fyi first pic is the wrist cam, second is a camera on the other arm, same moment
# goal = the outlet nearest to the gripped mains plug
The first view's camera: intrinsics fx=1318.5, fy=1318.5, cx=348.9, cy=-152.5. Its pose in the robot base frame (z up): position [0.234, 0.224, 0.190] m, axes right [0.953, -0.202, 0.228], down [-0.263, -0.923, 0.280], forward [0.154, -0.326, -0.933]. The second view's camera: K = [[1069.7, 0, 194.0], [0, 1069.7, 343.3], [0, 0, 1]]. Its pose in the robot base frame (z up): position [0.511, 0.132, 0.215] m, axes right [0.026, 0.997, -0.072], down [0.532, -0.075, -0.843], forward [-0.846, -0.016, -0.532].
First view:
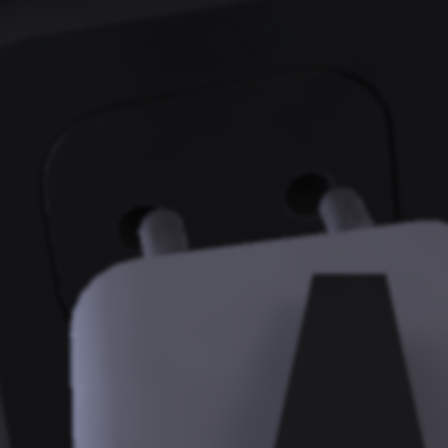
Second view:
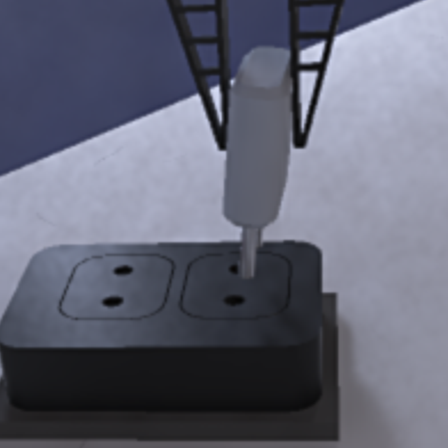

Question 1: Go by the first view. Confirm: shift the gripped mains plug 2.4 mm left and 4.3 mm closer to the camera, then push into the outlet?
Not yet. That move goes the wrong way. Swing the gripped mains plug's tail end 7 degrees farther from the camera, pivoting on its tip. Twist it 4 degrees counterclockwise, as seen from its tail end. Shift the gripped mains plug 2.4 mm left and 4.3 mm farther from the camera. Then push it straight in.
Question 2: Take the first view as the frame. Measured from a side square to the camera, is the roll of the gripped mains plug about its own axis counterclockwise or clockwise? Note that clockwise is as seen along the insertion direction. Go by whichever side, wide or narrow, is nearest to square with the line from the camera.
Clockwise
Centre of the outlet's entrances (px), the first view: (227, 212)
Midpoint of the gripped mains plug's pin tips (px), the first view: (251, 215)
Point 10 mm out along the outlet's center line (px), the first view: (241, 263)
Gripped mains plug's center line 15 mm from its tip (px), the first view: (274, 284)
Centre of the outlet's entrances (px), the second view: (236, 284)
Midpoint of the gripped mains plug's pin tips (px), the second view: (250, 260)
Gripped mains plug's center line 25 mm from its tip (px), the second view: (256, 181)
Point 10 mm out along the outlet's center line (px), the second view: (234, 254)
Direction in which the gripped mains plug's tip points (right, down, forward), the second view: [-0.04, 0.84, 0.54]
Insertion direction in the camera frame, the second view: [0.07, 0.84, 0.53]
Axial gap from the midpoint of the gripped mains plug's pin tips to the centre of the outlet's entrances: 8.7 mm
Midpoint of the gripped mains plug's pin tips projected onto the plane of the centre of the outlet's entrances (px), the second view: (251, 286)
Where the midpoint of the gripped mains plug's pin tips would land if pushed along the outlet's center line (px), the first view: (239, 173)
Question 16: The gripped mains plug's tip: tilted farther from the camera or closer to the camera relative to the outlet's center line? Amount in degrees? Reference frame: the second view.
1 degree farther
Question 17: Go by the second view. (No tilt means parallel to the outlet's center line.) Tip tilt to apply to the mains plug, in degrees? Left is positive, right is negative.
-7°
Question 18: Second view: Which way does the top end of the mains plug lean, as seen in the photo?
Right
